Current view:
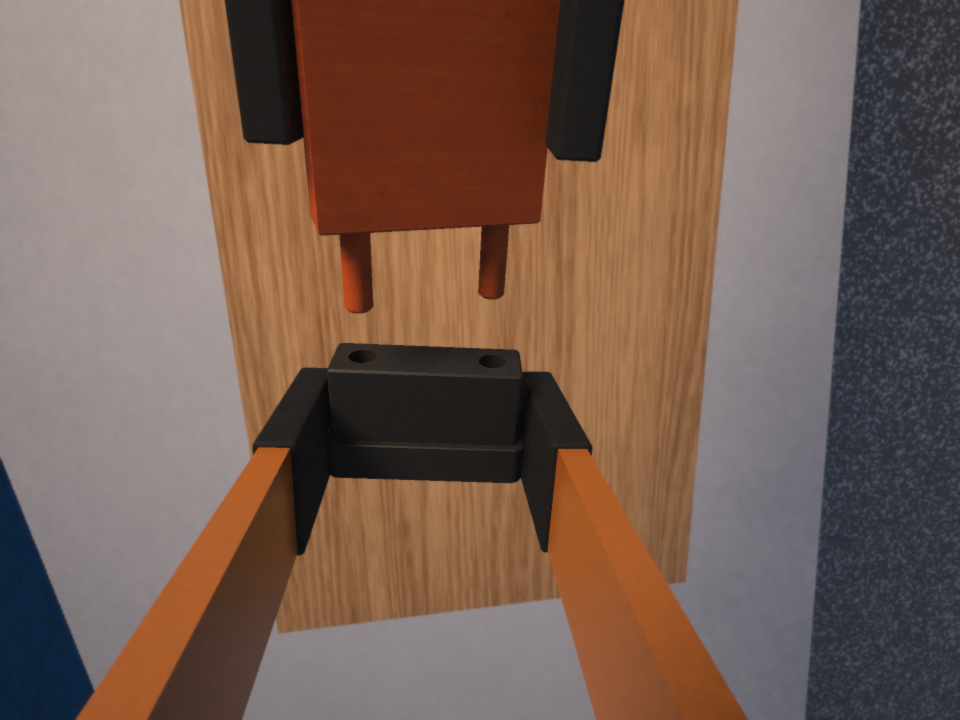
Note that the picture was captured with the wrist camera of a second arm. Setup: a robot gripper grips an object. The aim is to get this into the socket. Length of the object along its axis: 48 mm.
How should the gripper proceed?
Twist the object 21° clockwise, as seen from its rear end. Then guide it straight in.
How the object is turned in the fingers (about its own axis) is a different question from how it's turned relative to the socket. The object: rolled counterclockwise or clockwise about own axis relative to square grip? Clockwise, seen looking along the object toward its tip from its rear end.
Counterclockwise
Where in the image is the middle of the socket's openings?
[427, 358]
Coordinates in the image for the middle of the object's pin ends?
[427, 302]
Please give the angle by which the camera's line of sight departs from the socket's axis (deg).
61°
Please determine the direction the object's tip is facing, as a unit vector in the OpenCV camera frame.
[-0.05, 0.88, 0.48]
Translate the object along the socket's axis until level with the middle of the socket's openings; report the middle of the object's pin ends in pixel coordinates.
[427, 358]
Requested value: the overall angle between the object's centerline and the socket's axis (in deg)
0°
